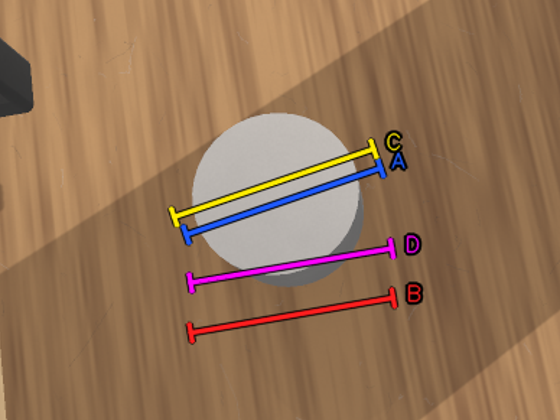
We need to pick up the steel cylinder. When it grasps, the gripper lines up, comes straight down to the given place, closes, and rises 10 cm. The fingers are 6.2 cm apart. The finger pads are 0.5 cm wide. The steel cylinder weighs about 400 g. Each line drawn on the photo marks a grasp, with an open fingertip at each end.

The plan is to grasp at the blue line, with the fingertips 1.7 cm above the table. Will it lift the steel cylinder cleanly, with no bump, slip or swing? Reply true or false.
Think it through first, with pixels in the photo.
Open fingertips: (186, 234) and (380, 168)
Way in: clear.
The fingers overlap it by 1.2 cm from their tips.
Width at the pads: 4.7 cm
Once gripped, the pads press on it head-on.
Weight: about 400 g
Center of mass: (283, 203), 0.0 cm horizontally from the middle of where it's gripped
The pads can hold that.
Answer: true
